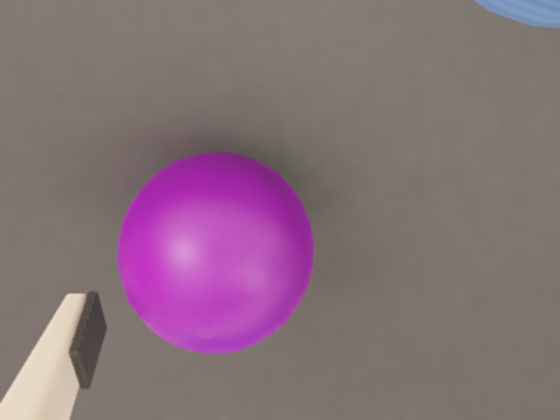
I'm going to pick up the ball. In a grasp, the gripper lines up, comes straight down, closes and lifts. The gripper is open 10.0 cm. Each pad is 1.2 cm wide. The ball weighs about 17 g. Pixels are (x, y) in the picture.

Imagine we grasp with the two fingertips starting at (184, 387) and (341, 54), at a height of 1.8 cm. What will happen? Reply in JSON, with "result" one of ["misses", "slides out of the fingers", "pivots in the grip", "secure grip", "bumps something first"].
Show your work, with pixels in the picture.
Way in: clear.
The fingers overlap it by 2.0 cm from their tips.
Width at the pads: 3.7 cm
Once gripped, the pads press on it head-on.
Weight: about 17 g
Center of mass: (217, 248), 0.6 cm horizontally from the middle of where it's gripped
The pads can hold that.
Answer: {"result": "secure grip"}
